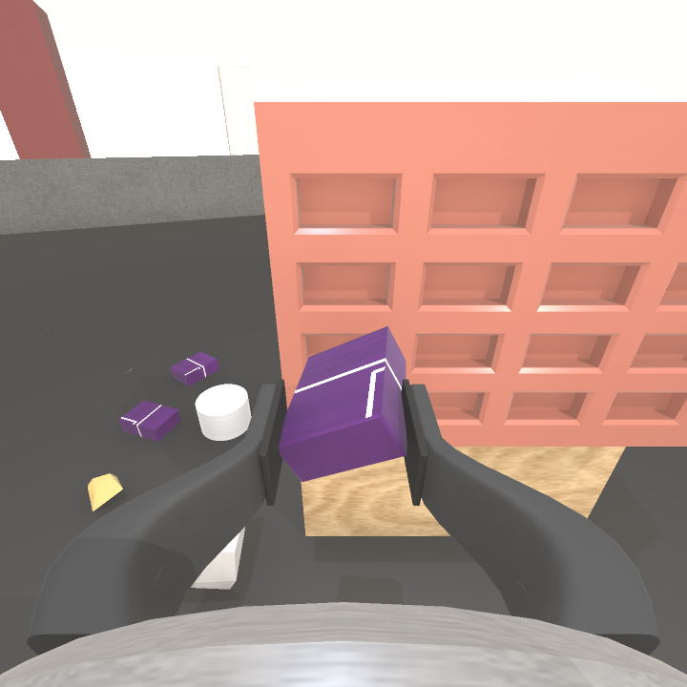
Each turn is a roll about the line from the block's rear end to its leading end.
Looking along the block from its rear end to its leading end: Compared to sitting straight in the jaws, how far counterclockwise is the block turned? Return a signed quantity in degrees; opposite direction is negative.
28.2
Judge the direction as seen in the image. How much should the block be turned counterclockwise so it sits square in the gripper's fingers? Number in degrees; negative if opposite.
-28.2
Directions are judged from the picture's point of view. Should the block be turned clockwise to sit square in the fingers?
yes
